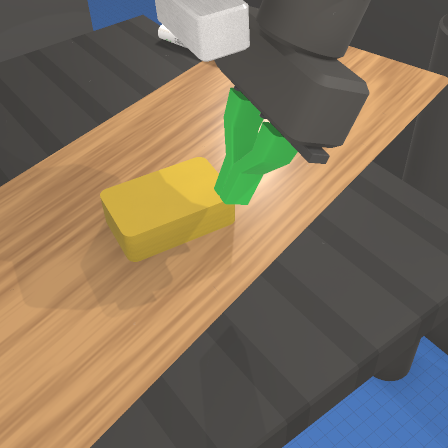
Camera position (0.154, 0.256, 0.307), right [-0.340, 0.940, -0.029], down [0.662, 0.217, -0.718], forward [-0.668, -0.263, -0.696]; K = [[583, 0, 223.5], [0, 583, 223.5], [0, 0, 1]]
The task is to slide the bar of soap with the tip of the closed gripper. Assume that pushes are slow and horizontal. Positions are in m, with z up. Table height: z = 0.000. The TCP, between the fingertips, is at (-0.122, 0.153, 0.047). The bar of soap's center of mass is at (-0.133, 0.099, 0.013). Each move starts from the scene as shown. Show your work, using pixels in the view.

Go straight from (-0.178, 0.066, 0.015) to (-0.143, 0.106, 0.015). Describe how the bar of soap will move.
Center of mass: (168, 206)
Path: (154, 160) to (182, 197)
Looking along the push, its line passes 0.012 m left of the center of mass.
Pushing on the left turns it clockwise.
Answer: It slides, and turns clockwise by about 25° (seen from above).

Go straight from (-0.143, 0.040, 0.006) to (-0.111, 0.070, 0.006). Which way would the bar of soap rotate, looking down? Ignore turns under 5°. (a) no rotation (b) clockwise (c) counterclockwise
Center of mass: (168, 206)
Path: (107, 190) to (122, 225)
Looking along the push, its line passes 0.036 m right of the center of mass.
Pushing on the right turns it counterclockwise.
Answer: c

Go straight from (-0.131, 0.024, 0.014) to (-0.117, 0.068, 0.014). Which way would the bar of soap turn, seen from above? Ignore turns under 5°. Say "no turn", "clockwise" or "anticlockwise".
Center of mass: (168, 206)
Path: (80, 186) to (122, 210)
Looking along the push, its line passes 0.025 m right of the center of mass.
Pushing on the right turns it counterclockwise.
Answer: anticlockwise
